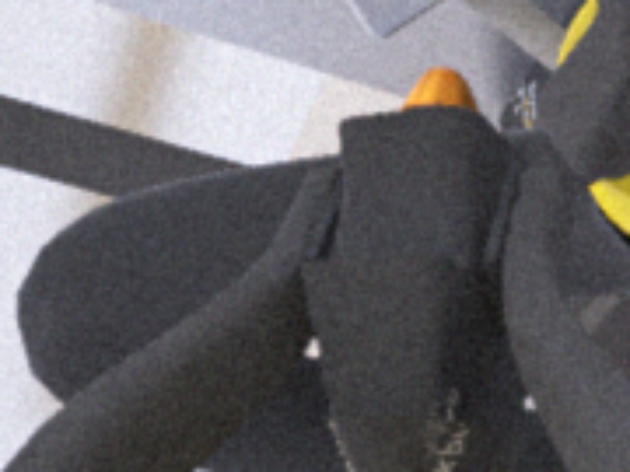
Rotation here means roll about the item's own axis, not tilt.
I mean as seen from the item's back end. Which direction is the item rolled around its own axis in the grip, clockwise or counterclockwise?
Counterclockwise
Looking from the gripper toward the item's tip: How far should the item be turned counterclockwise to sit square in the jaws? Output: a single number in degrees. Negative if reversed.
-9
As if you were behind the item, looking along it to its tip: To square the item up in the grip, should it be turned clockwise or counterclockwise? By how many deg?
9° clockwise
